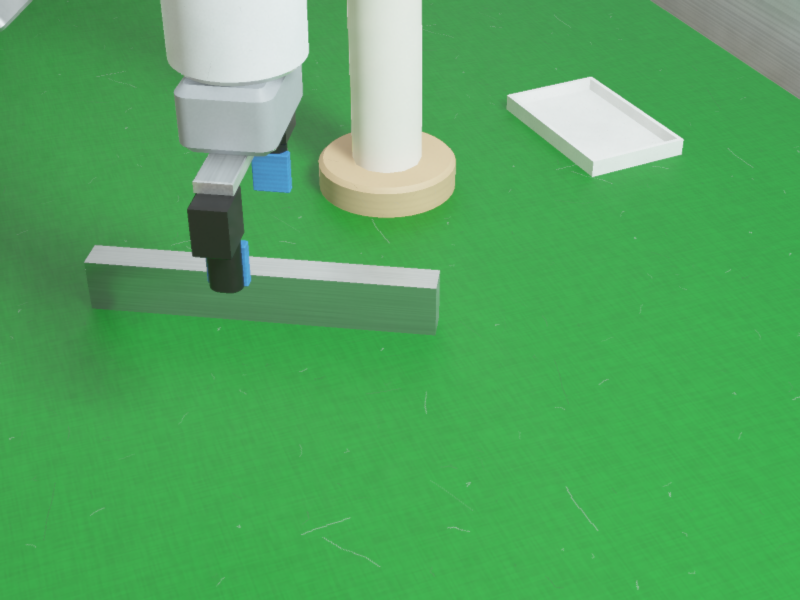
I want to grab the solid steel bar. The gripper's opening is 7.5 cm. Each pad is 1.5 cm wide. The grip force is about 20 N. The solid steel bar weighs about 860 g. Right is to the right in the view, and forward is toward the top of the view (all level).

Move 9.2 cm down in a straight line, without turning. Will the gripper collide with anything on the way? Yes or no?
No
